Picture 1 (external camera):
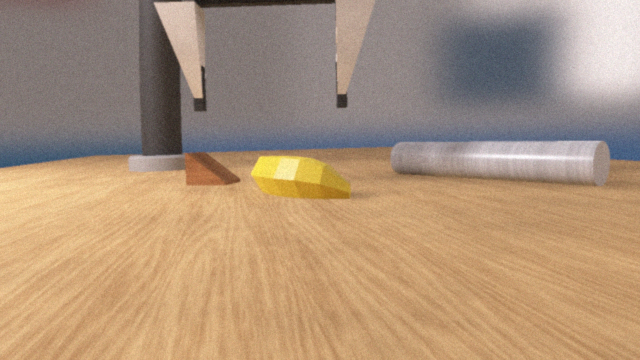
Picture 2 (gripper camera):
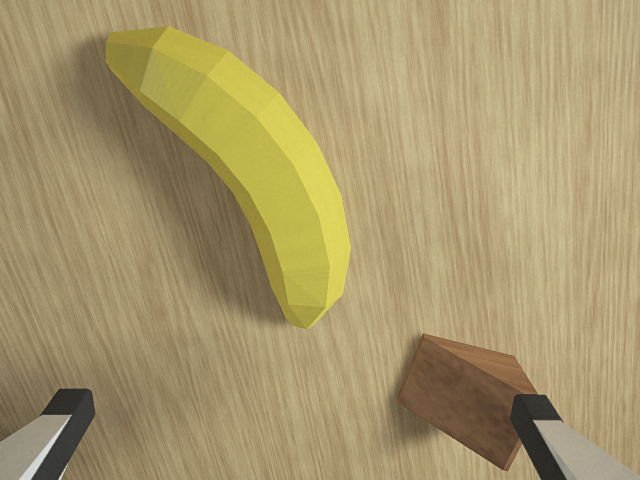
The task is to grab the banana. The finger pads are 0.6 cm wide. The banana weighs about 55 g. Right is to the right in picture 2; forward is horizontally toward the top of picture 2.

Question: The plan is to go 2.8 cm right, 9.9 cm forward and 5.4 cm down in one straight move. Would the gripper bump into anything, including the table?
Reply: Yes
